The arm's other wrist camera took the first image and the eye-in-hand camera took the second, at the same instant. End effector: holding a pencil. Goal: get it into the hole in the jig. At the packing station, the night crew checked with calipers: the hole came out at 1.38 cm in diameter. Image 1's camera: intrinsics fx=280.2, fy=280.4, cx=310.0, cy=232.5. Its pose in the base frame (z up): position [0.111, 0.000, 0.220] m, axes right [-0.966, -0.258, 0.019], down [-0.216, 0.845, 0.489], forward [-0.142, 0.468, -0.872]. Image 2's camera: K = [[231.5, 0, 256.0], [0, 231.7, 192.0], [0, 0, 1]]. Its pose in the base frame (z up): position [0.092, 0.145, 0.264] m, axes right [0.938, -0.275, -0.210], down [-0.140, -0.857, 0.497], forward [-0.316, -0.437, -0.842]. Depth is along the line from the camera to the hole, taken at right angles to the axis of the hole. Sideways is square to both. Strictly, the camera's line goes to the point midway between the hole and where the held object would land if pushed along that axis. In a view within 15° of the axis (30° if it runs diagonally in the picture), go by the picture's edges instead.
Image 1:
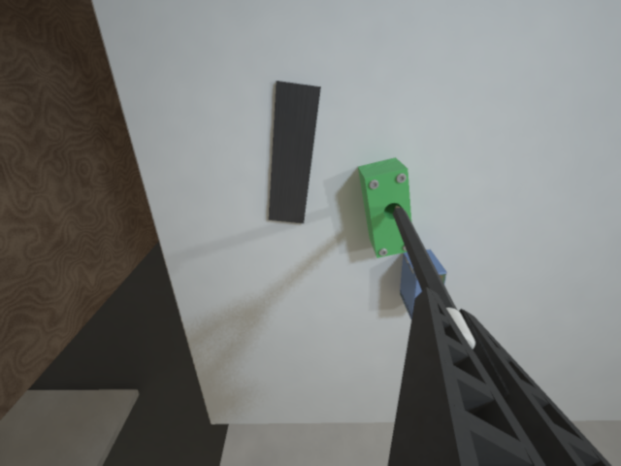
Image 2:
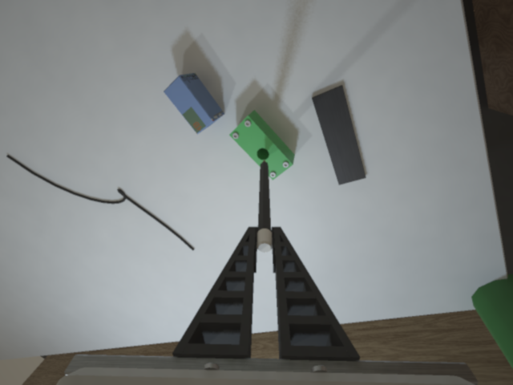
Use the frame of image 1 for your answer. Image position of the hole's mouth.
[393, 211]
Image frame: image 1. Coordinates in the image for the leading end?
[396, 206]
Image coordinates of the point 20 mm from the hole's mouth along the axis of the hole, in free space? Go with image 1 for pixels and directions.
[401, 223]
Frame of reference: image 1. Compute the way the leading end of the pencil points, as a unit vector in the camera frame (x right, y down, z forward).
[0.14, -0.40, 0.91]
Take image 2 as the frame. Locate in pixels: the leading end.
[264, 160]
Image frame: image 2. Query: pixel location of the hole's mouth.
[262, 154]
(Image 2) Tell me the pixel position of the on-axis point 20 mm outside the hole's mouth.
[259, 161]
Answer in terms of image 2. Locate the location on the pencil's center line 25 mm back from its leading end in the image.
[264, 170]
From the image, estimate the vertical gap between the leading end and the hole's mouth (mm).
4.3
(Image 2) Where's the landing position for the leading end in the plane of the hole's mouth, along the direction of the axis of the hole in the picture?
[265, 158]
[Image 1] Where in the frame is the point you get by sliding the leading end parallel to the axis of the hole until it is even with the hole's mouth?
[394, 204]
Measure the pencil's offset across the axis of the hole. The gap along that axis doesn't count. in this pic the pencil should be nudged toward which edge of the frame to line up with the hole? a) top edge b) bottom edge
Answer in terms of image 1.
b
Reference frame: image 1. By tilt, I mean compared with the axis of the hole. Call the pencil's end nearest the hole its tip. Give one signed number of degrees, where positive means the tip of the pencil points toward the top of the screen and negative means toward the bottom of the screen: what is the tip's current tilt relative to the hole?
-5.5
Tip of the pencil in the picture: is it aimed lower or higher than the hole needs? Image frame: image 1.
lower
